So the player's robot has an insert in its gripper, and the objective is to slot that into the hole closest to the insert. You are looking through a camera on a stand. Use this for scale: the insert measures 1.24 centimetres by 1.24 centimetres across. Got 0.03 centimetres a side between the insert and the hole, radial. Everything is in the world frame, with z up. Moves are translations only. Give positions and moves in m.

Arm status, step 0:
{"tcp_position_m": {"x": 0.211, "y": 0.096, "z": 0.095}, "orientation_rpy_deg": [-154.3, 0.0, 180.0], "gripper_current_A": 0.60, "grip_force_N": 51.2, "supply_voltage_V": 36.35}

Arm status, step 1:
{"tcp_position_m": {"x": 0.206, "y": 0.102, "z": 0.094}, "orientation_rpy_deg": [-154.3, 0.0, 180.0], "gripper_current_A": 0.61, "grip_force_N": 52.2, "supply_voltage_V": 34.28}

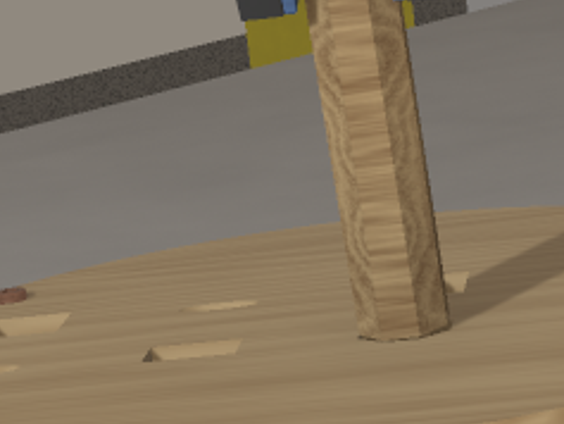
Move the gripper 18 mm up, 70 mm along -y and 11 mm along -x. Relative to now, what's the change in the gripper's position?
{"x": -0.011, "y": -0.070, "z": 0.018}
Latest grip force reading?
52.2 N
